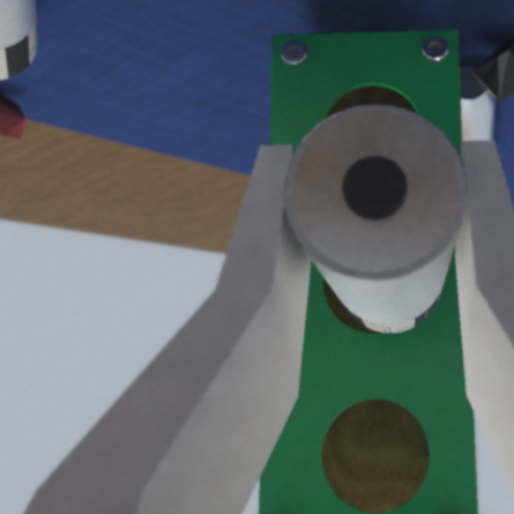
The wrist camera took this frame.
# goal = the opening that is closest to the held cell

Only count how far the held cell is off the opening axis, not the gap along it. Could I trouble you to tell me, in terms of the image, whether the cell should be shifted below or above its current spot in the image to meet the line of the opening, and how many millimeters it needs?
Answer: Above, 0.7 mm

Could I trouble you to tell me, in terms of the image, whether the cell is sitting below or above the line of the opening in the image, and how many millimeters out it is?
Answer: Below, 0.7 mm

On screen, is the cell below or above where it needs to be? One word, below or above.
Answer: below

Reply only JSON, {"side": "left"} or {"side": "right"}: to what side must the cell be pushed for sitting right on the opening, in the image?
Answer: {"side": "left"}

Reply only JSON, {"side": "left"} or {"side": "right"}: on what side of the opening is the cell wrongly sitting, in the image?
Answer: {"side": "right"}
